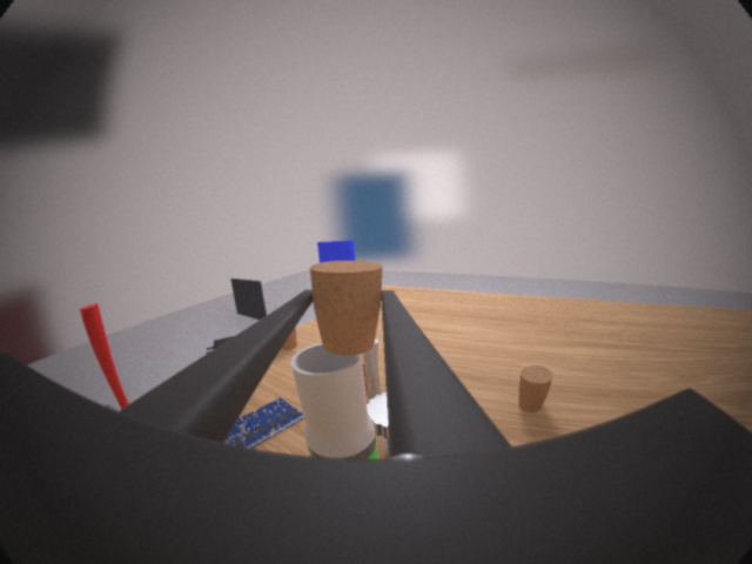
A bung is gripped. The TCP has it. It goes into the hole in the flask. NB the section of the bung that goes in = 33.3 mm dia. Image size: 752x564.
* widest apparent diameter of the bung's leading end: 51 px
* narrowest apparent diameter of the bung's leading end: 22 px
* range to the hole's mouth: 15.8 cm
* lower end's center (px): (348, 343)
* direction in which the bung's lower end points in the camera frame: [0.00, 0.98, 0.22]

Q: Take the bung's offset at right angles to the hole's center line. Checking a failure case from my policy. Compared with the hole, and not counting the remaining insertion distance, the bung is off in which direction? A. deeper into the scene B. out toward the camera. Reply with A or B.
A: B

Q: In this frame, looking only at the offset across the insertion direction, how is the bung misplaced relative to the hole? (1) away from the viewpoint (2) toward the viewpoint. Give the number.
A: 2
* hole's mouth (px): (325, 357)
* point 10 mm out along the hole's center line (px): (322, 340)

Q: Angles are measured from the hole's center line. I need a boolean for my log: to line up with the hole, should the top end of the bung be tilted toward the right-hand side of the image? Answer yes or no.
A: no
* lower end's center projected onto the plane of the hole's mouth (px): (350, 357)
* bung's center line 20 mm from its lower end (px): (347, 307)
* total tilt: 4.6°
